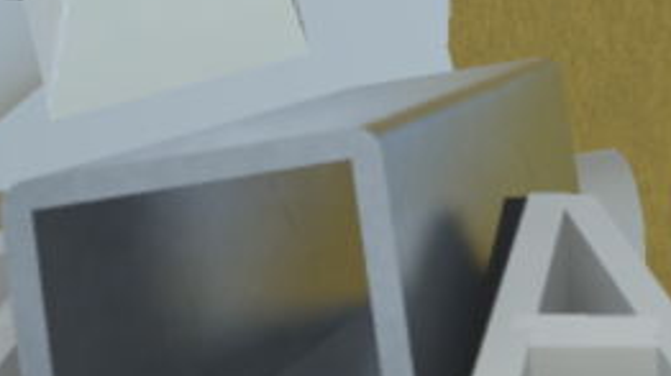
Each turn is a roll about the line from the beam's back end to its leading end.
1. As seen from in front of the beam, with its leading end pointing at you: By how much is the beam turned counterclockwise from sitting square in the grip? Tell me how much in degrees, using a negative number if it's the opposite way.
-10

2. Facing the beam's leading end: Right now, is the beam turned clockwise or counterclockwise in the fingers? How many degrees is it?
10° clockwise

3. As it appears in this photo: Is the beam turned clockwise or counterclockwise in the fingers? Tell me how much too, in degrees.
10° counterclockwise
